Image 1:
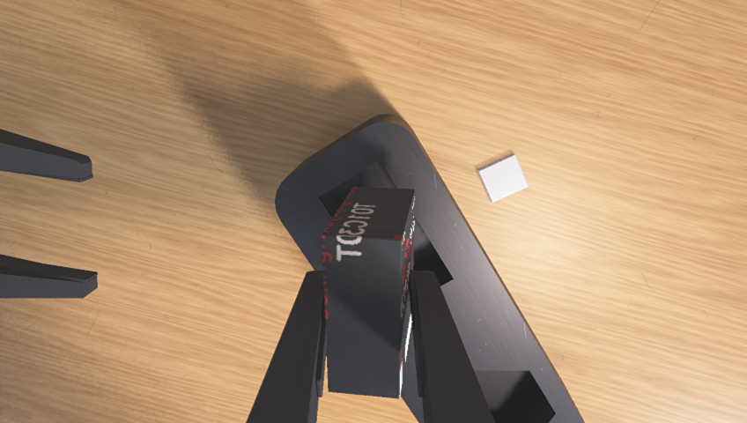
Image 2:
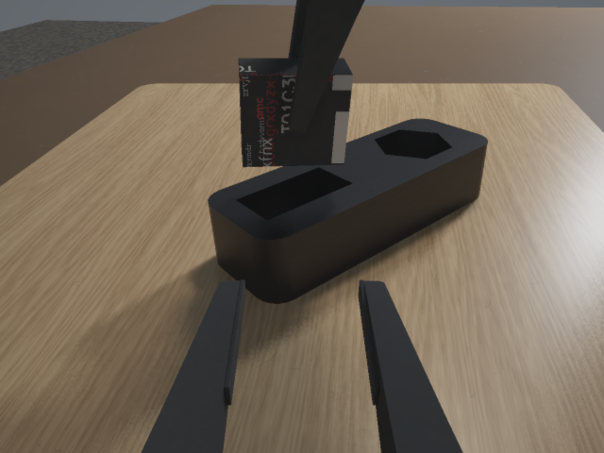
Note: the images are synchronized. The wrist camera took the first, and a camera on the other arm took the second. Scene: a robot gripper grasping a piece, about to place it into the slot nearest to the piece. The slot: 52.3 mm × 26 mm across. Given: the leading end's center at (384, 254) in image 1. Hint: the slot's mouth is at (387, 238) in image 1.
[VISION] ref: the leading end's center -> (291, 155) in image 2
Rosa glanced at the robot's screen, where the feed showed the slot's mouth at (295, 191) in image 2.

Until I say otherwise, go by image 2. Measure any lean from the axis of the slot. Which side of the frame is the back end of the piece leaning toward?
Right

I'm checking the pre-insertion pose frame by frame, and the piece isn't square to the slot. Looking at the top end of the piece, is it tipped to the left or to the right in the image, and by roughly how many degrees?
To the right, about 5°

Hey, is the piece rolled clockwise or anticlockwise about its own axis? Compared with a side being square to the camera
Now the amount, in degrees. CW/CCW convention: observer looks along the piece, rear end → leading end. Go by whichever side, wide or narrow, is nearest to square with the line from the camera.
Anticlockwise, 7°

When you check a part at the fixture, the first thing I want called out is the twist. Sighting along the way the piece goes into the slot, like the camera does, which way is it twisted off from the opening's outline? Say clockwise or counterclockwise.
clockwise

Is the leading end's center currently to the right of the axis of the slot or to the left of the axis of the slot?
Left

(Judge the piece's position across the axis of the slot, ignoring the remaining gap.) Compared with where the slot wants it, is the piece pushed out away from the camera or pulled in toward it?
Pulled in

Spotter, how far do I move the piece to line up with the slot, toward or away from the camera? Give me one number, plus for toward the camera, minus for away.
-1 mm

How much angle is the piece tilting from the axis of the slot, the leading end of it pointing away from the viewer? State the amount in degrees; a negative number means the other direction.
6

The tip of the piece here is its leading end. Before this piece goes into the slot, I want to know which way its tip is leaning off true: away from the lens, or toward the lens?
Away from the lens

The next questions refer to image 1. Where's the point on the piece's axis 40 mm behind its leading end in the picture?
(363, 317)

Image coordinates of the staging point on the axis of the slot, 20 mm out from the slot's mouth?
(386, 257)

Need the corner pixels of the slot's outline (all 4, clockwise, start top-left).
(318, 197), (380, 159), (453, 279), (393, 311)

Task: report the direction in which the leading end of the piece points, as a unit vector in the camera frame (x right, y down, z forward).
[0.16, -0.33, 0.93]

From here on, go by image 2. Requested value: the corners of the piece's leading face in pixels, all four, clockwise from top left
(241, 146), (336, 144), (343, 164), (242, 167)

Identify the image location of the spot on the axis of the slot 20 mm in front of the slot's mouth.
(293, 153)

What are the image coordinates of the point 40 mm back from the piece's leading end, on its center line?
(294, 71)

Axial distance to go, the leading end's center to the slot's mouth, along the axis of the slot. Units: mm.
19 mm

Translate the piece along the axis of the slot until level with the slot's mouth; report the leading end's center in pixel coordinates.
(293, 192)

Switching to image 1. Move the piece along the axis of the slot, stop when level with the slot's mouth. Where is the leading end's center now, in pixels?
(385, 236)

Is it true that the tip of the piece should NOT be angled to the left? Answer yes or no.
no

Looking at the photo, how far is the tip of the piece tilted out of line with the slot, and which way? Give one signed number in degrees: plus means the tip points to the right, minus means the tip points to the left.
6°

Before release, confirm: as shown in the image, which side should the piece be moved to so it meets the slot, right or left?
Right

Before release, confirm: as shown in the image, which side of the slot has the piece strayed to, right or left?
Left
